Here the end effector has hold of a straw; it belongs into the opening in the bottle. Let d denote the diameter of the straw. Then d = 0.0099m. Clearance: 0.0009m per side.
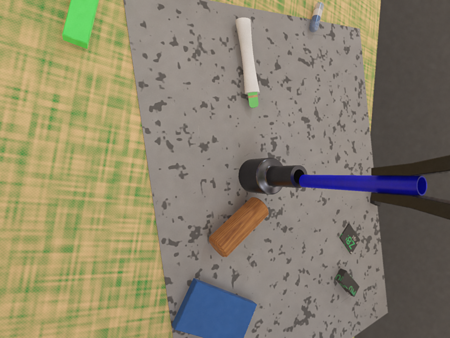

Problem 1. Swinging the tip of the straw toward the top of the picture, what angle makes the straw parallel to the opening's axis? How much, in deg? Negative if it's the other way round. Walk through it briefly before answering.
Tip at (303, 181)
50 mm back along its center line: (364, 183)
If it were straight, that would be at (364, 183)
The difference has a component of 0.0 px toward the bottom of the picture
At about 1.65 px/mm, that's 0.0 / 1.65 = 0.0 mm
Its rear end leans asin(0.0 / 50) = 0° that way
Answer: 0
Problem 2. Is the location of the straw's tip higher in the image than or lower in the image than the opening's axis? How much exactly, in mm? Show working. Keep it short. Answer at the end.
Tip at (303, 181), opening at (299, 176)
Gap along the axis ≈ 3.1 mm
Pushed straight in, it lands at (300, 180)
Its miss has a component of 4.2 px toward the bottom of the picture
Scale that way ≈ 1.26 px/mm
Offset = 4.2 / 1.26 = 3.3 mm
Answer: lower, 3.3 mm
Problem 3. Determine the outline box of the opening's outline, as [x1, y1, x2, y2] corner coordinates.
[293, 169, 304, 184]
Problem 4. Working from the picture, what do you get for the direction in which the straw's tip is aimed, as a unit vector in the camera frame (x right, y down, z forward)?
[-0.47, 0.01, 0.88]
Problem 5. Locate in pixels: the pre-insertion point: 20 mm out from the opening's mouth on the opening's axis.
(319, 177)
